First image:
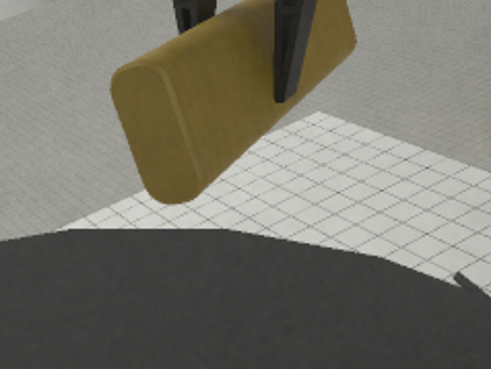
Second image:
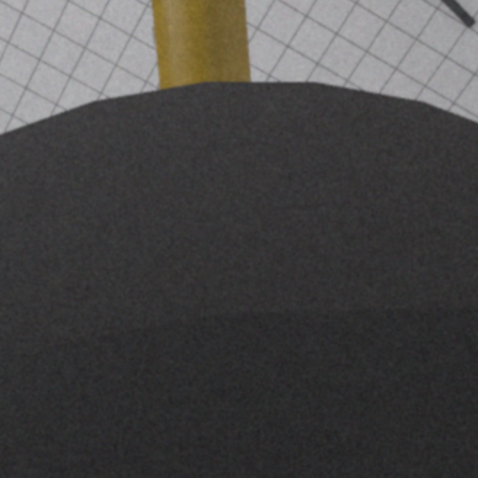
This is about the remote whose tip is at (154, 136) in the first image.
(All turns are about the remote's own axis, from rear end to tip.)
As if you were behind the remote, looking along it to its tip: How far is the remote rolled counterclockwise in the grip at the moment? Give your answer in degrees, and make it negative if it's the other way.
-20

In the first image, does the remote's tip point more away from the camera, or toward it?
Toward

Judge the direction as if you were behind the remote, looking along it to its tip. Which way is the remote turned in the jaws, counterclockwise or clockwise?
Clockwise

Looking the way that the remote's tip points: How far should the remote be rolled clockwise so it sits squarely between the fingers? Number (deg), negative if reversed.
-20

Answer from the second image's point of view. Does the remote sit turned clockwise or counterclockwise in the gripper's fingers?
Clockwise
